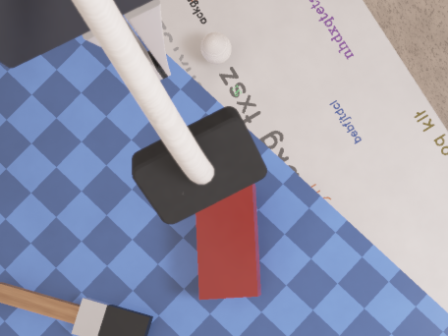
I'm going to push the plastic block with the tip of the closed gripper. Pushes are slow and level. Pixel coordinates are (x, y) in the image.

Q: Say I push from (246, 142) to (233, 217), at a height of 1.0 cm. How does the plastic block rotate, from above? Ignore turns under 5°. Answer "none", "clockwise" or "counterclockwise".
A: none
